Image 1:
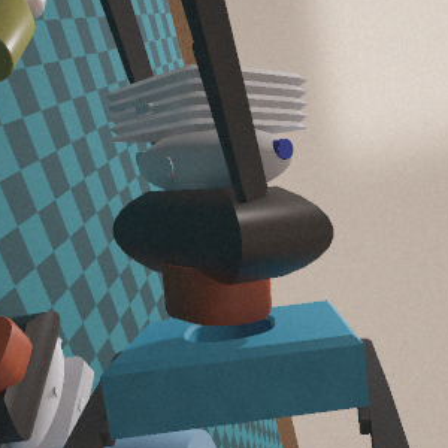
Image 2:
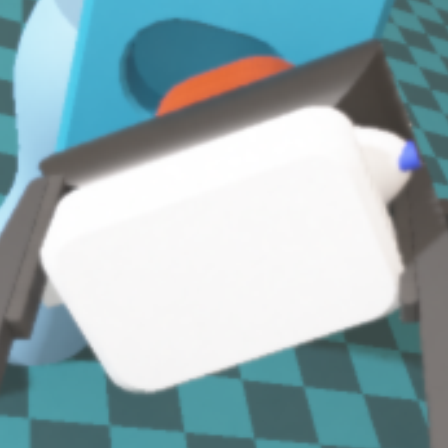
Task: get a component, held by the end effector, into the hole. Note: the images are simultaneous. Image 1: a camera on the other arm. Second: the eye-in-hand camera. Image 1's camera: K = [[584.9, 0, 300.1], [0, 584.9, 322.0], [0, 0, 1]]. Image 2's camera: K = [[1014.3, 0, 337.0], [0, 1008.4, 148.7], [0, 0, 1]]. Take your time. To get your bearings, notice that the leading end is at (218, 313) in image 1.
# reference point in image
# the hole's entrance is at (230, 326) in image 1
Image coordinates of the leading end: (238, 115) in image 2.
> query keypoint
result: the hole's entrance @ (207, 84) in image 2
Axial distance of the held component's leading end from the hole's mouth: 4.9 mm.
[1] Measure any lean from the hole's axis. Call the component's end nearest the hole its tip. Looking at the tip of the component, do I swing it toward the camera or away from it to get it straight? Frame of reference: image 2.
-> Toward

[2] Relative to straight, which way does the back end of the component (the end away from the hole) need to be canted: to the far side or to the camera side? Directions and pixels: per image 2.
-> Far side

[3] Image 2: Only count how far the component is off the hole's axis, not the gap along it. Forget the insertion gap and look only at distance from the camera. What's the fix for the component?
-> Move it toward the camera.

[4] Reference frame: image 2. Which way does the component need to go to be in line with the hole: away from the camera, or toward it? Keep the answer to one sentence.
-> It needs to go toward the camera.

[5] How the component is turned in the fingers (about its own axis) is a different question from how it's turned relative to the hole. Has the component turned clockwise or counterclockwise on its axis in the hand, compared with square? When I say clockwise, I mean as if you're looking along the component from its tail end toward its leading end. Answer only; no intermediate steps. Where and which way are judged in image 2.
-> Counterclockwise

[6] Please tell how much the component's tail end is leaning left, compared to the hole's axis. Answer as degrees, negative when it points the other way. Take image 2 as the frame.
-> -2

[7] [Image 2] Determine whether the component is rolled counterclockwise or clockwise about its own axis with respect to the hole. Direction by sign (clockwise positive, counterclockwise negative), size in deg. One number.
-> -37

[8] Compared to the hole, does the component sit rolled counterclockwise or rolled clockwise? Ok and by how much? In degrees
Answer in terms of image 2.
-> 37° counterclockwise

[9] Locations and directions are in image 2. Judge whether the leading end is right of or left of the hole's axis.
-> Right

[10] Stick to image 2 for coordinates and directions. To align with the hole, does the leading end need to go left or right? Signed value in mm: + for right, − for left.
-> -6.5
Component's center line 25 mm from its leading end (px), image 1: (210, 209)
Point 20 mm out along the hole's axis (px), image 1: (219, 249)
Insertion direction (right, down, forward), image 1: [0.11, 0.97, 0.20]
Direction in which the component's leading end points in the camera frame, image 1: [0.04, 0.97, 0.23]
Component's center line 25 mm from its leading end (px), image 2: (234, 181)
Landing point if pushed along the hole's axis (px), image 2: (240, 103)
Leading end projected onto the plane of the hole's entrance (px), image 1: (220, 333)

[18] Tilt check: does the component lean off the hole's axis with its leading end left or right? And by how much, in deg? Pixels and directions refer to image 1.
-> 4° left

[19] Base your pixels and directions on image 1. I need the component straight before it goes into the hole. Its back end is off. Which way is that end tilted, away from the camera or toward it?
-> Toward the camera.

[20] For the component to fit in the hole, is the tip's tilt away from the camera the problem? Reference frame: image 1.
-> Yes
